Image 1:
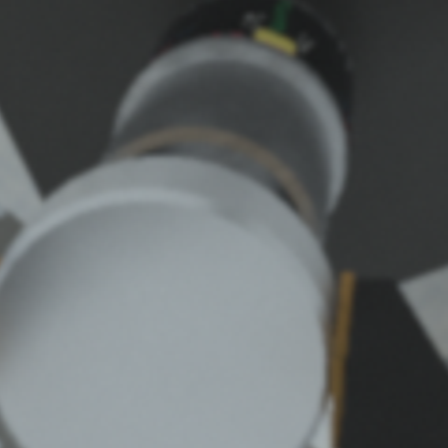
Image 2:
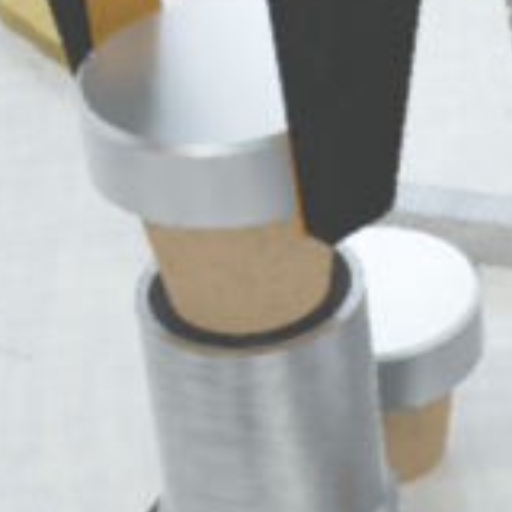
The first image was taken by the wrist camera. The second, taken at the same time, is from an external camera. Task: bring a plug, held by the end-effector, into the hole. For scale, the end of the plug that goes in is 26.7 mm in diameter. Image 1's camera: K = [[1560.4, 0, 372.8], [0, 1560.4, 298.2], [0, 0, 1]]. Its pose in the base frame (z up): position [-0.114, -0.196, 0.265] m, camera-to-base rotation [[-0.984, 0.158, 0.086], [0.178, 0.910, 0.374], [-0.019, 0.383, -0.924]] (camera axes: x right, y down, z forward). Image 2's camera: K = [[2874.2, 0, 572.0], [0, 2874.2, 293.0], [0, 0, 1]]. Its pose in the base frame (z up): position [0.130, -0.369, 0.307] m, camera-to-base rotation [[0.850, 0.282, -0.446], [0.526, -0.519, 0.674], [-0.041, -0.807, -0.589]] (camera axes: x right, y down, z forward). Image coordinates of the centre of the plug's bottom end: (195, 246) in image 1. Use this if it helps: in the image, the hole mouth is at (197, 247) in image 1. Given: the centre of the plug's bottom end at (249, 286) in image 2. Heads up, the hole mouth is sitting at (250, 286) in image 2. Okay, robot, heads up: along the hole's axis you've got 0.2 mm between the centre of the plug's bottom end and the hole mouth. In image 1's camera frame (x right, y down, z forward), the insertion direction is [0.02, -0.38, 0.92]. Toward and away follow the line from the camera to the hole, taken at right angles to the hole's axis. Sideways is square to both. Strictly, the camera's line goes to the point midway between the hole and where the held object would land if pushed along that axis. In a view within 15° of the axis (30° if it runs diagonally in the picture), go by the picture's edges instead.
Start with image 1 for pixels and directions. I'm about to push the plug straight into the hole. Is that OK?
Yes. It's lined up and straight, so guide it straight in.
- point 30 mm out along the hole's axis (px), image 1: (162, 347)
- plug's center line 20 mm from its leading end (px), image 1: (173, 310)
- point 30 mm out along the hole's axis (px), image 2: (224, 94)
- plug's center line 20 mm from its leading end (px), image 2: (233, 159)
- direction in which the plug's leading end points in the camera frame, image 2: [0.04, 0.81, 0.59]
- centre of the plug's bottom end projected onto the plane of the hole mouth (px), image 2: (249, 287)
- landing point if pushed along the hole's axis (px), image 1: (195, 245)
